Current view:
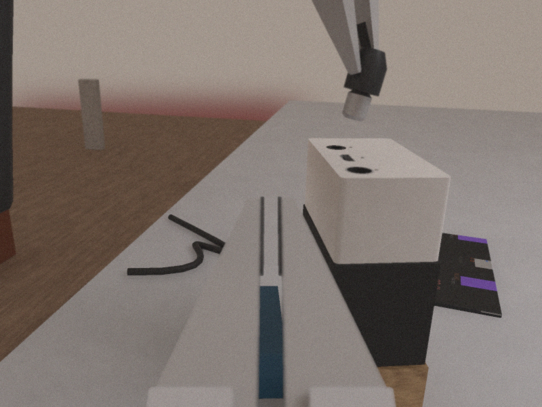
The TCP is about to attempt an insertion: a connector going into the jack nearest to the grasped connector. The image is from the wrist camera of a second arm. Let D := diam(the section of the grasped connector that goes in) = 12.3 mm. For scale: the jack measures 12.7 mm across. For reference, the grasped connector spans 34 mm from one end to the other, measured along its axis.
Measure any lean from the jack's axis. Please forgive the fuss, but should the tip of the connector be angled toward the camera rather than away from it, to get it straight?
No
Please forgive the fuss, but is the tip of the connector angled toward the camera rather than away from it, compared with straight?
Yes
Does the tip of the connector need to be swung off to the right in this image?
Yes.
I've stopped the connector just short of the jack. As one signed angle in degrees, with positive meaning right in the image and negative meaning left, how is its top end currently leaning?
12°
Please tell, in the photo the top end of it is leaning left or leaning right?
right
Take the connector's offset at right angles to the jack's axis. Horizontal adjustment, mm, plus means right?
5.4 mm
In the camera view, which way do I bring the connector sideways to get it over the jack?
To the right
